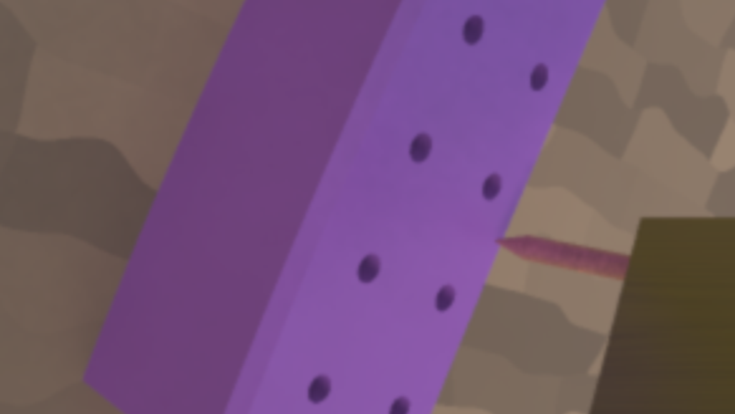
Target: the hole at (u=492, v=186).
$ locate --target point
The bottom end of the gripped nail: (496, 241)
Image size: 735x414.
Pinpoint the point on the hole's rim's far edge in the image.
(500, 190)

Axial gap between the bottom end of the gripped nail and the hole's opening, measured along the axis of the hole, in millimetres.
0 mm

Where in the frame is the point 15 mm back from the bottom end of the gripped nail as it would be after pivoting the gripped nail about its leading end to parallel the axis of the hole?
(599, 282)

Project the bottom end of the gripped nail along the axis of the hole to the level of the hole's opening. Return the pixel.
(495, 240)

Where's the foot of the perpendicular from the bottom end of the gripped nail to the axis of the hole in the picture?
(493, 187)

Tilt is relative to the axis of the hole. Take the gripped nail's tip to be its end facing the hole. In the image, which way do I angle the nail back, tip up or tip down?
Tip up

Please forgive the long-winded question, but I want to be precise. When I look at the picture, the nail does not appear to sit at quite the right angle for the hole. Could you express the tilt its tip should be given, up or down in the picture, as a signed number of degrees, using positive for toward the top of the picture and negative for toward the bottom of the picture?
+8°

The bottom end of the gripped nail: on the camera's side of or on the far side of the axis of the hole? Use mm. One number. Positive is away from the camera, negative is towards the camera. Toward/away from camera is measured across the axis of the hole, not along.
4

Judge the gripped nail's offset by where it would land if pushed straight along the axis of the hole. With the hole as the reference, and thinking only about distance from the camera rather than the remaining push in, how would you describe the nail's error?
Further from the camera than the target
